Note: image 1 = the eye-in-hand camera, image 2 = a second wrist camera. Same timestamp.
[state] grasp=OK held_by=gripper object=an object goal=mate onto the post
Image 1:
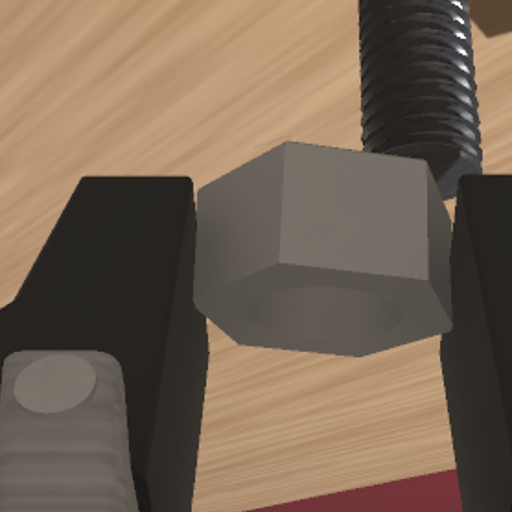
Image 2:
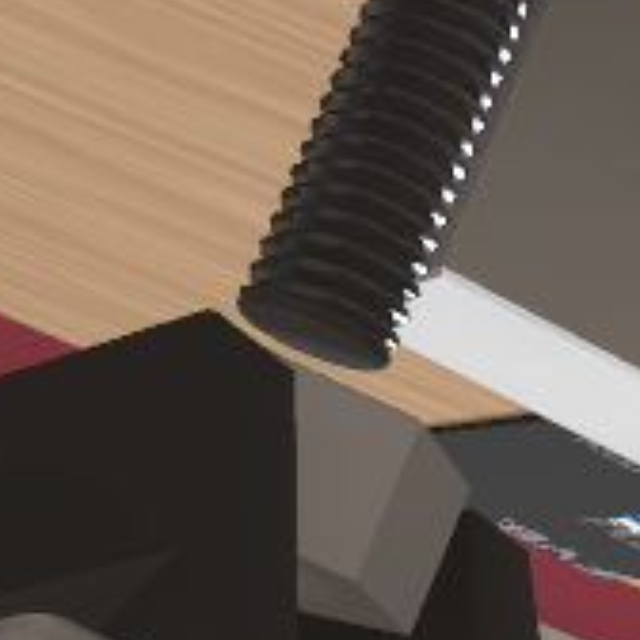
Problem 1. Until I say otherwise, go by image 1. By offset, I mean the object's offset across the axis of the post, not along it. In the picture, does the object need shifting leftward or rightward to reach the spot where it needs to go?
It needs shifting rightward.
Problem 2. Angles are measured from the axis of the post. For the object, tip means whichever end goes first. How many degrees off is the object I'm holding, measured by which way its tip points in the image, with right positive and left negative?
2.1°
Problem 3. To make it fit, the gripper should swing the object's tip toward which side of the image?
Left
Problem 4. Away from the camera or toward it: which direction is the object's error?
Toward the camera.
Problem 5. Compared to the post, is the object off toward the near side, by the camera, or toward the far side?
Toward the near side, 10.6 mm.
